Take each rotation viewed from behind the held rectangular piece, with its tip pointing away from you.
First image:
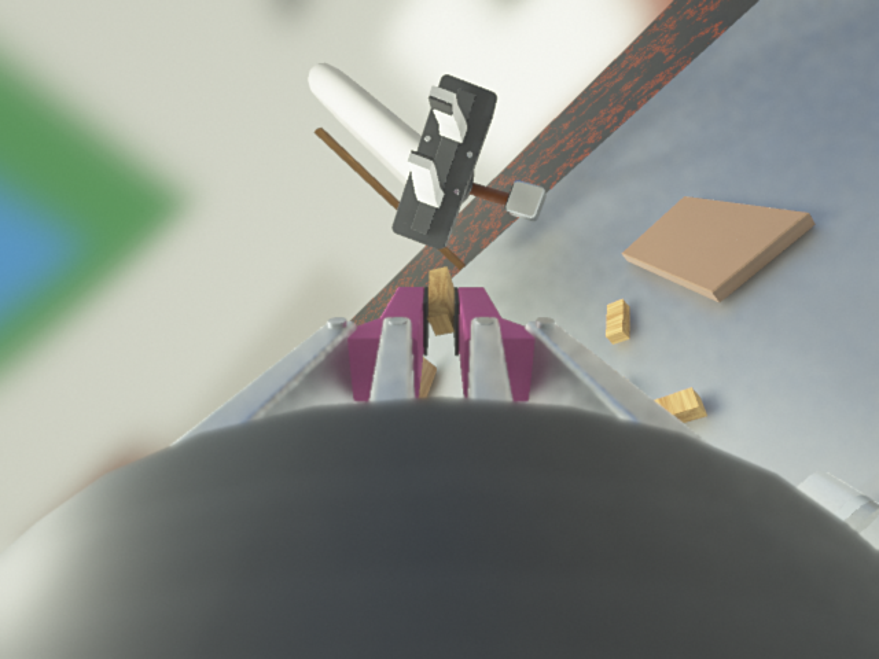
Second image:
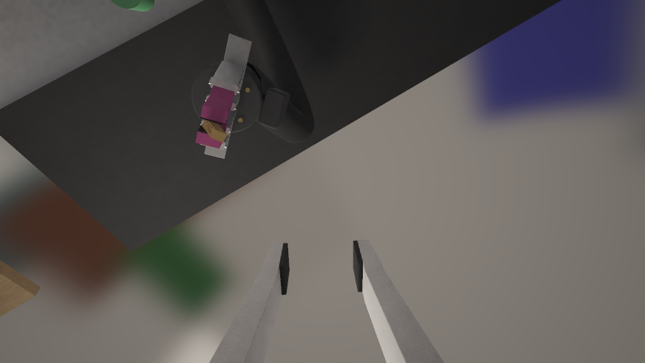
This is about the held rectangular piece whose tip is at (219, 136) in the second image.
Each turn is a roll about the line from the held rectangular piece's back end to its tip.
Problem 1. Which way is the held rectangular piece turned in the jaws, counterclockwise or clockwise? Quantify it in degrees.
counterclockwise, 16 deg
